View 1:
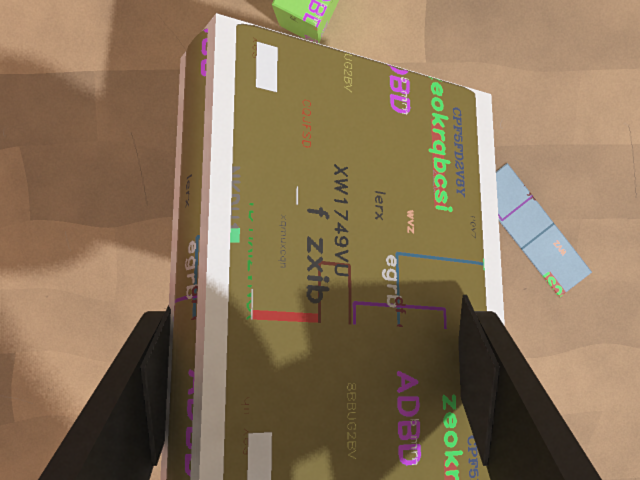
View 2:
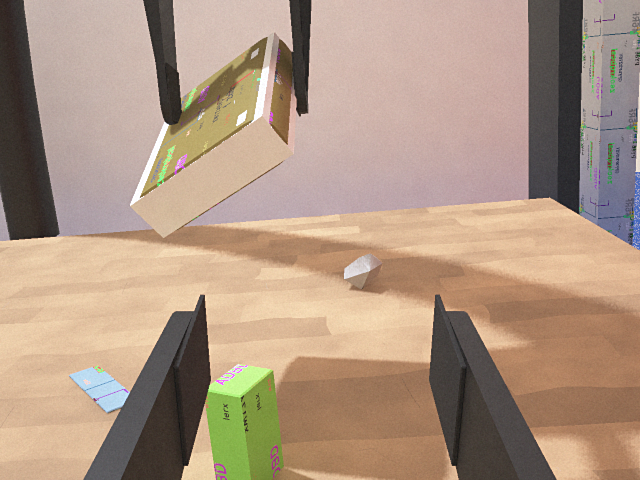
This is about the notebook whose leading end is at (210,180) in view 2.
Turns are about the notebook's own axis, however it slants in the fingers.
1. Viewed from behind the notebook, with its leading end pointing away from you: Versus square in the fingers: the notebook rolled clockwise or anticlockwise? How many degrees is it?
clockwise, 30 degrees
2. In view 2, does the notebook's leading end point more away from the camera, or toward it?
toward
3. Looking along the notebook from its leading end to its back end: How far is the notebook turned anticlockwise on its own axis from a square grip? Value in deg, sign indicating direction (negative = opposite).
30
